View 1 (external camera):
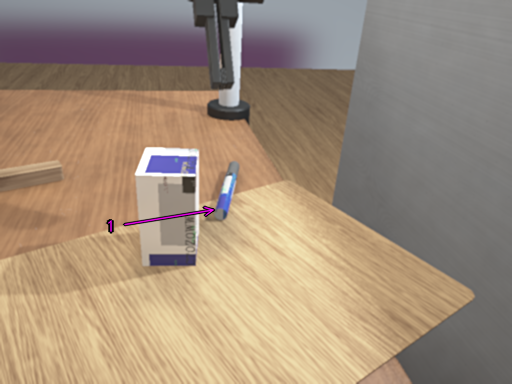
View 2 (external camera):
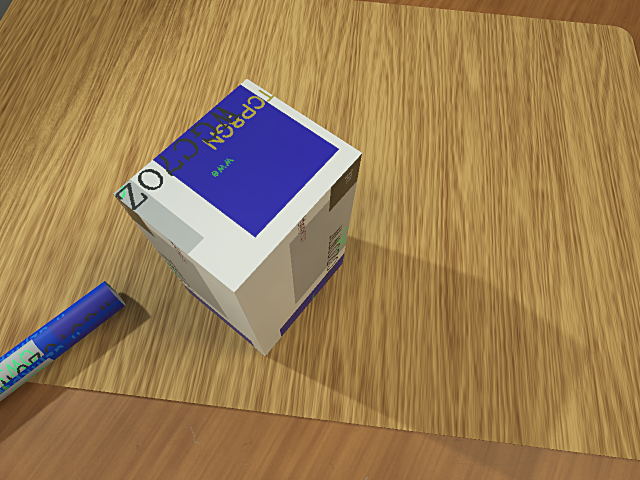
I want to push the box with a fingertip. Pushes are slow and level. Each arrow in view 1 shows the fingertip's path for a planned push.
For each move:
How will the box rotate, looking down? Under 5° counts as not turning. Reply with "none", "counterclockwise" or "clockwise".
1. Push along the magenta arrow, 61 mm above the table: counterclockwise
